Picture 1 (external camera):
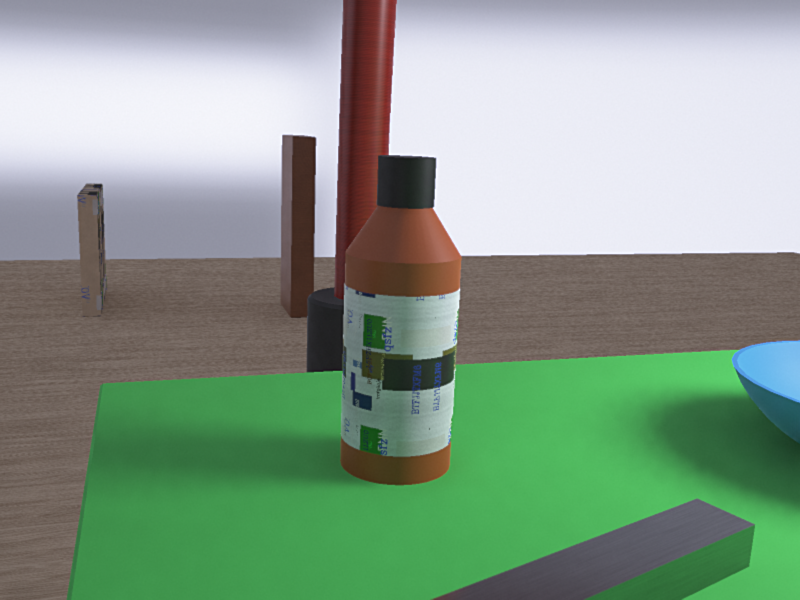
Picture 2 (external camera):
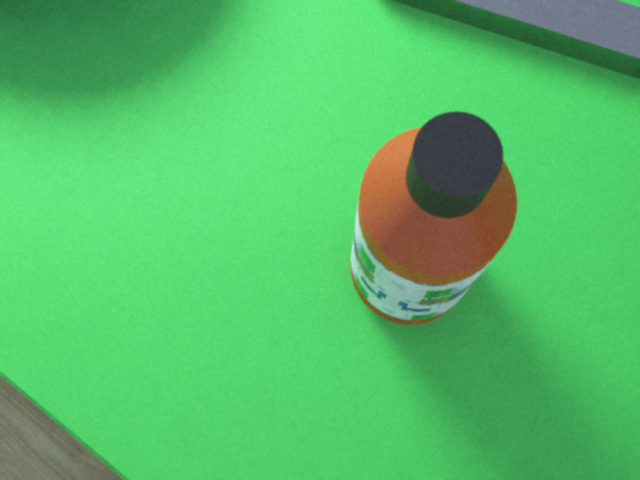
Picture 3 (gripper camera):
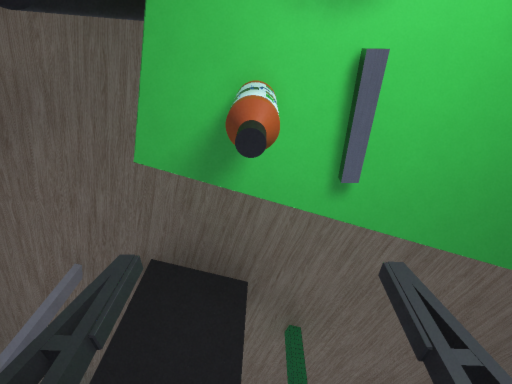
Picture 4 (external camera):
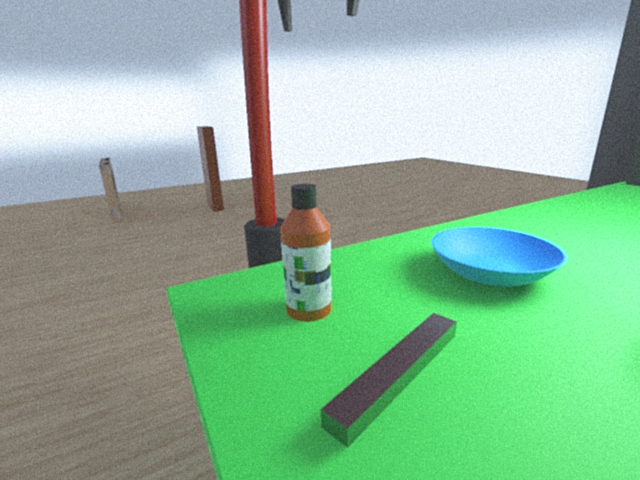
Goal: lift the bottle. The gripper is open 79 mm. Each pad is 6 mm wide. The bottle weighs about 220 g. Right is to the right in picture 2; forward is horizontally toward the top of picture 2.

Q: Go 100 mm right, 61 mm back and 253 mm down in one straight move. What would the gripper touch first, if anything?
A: The bottle
